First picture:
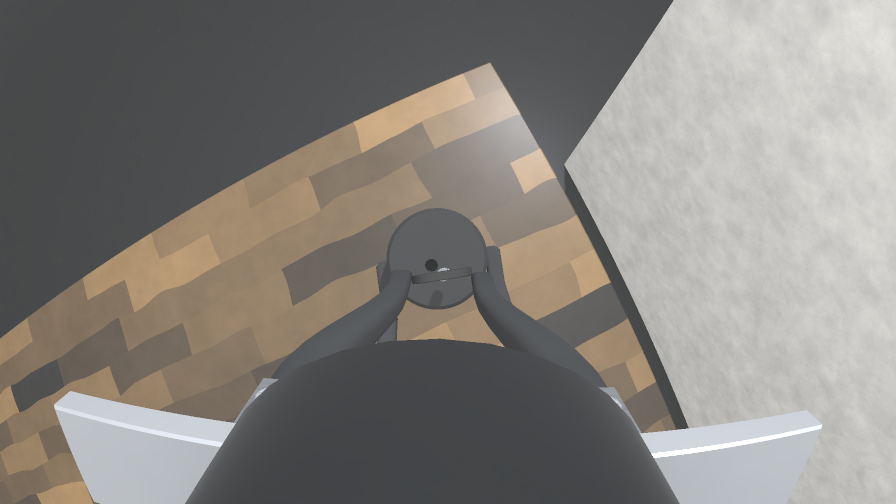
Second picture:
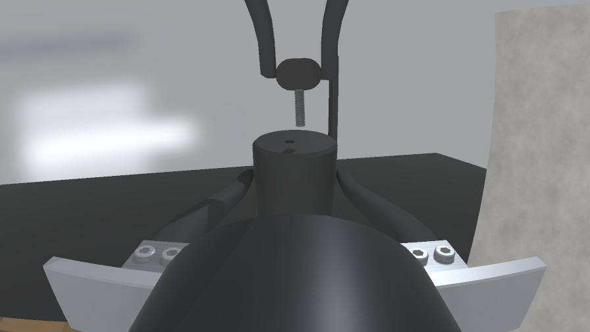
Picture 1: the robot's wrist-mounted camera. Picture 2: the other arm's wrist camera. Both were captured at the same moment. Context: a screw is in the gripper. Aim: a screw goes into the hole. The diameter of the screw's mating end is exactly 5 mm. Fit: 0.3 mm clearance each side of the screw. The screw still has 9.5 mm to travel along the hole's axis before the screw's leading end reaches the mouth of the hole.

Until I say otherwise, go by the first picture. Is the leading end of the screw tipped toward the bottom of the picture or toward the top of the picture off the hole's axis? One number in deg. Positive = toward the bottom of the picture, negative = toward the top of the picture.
+1
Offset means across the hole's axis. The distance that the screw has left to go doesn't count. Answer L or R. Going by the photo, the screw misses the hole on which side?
R
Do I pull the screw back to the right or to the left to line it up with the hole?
left
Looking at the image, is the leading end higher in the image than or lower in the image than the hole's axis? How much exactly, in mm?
3 mm lower
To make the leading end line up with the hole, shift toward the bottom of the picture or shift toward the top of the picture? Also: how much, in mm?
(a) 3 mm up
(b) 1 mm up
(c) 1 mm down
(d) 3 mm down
a
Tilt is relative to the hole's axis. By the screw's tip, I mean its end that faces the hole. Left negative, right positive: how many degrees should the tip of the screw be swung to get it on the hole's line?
-2°
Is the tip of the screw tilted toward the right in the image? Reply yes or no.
yes
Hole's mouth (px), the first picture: (431, 265)
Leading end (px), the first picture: (445, 273)
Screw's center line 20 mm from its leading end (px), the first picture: (442, 275)
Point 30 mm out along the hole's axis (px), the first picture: (428, 267)
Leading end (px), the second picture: (300, 125)
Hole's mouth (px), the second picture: (289, 141)
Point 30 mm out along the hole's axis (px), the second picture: (289, 84)
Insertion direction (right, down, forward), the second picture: [0.00, 0.93, 0.38]
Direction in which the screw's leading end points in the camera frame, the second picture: [0.04, 0.93, 0.36]
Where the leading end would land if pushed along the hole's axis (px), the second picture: (300, 144)
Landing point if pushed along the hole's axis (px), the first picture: (445, 272)
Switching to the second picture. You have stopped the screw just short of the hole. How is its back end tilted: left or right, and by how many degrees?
Left, 2°
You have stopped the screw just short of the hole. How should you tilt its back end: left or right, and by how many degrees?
Right, 2°
